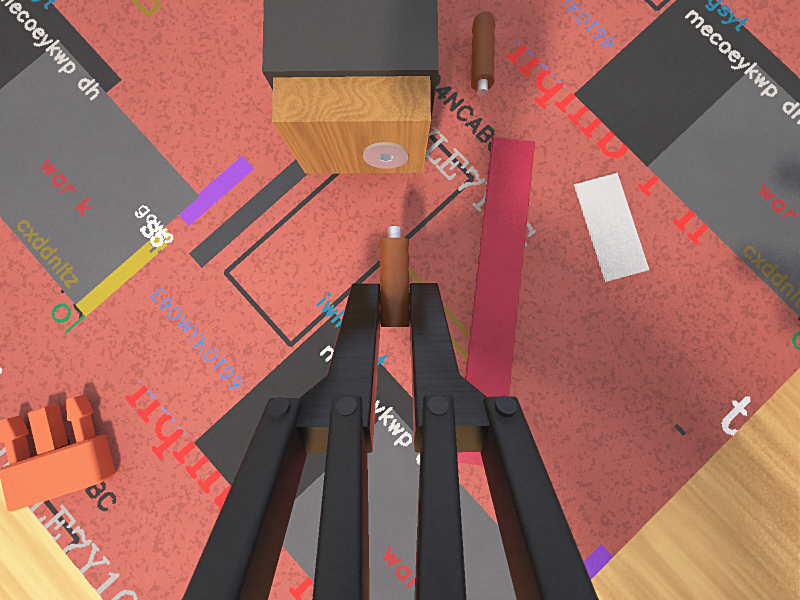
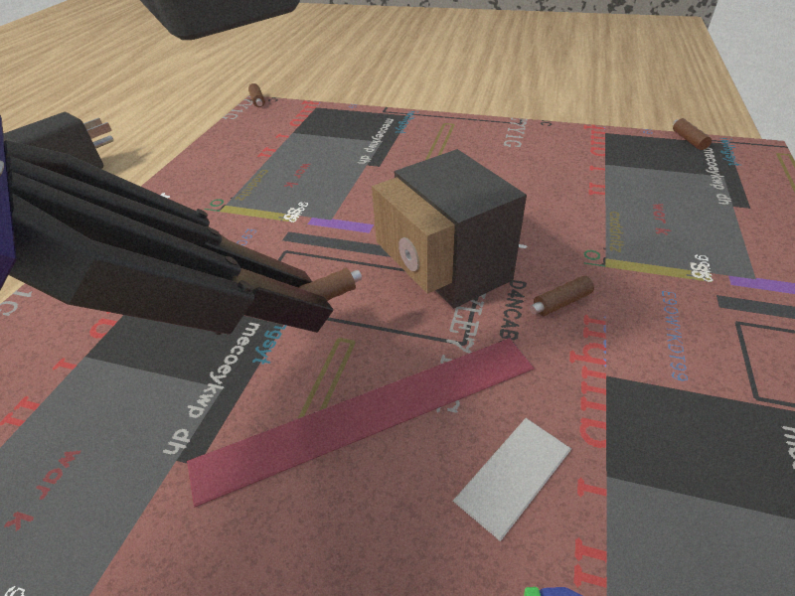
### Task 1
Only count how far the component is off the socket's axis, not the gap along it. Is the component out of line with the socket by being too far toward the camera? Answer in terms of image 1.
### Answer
Yes
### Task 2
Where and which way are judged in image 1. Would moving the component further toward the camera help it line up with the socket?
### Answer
No
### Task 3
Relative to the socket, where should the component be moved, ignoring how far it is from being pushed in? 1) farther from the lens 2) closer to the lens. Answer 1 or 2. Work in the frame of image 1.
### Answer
1
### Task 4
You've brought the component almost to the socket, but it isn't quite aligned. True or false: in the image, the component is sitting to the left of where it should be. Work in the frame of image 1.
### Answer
False
